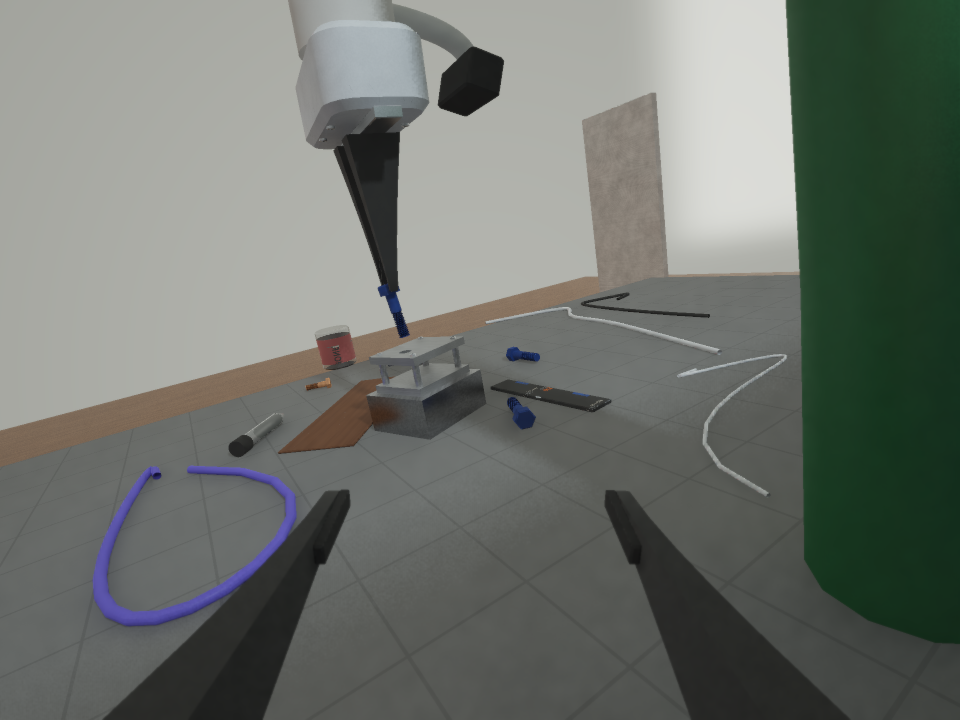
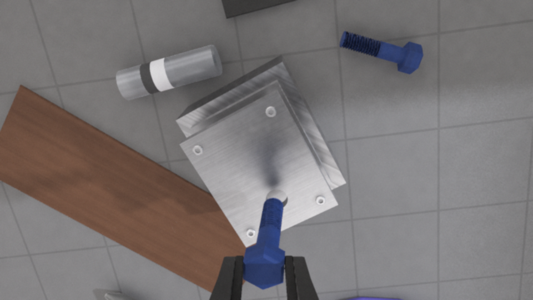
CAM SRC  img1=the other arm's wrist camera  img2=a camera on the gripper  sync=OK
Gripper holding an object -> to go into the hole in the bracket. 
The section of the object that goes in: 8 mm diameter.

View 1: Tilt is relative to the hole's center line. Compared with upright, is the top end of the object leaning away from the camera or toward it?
away

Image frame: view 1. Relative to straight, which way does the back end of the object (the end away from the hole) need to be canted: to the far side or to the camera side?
Camera side

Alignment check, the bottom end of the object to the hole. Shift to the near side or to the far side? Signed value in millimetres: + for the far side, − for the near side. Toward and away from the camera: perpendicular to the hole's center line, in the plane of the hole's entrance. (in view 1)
-1.8

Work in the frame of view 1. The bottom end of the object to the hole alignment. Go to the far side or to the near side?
Near side

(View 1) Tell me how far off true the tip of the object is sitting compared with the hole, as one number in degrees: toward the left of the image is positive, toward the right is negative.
-7°

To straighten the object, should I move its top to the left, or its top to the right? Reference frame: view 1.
Top to the right
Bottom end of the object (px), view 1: (404, 336)
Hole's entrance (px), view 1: (405, 351)
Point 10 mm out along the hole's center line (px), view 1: (402, 337)
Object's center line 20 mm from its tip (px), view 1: (395, 308)
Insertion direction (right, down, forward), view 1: [0.17, 0.95, 0.26]
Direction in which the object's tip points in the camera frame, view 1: [0.29, 0.93, 0.22]
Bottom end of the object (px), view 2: (273, 205)
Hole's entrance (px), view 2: (276, 199)
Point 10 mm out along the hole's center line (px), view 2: (276, 211)
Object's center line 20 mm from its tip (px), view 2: (268, 238)
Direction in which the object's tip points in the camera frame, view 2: [0.10, -0.43, 0.90]
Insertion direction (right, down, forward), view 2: [0.03, -0.34, 0.94]
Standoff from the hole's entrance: 10.3 mm
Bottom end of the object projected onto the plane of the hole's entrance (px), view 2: (273, 194)
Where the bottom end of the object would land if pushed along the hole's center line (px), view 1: (408, 350)
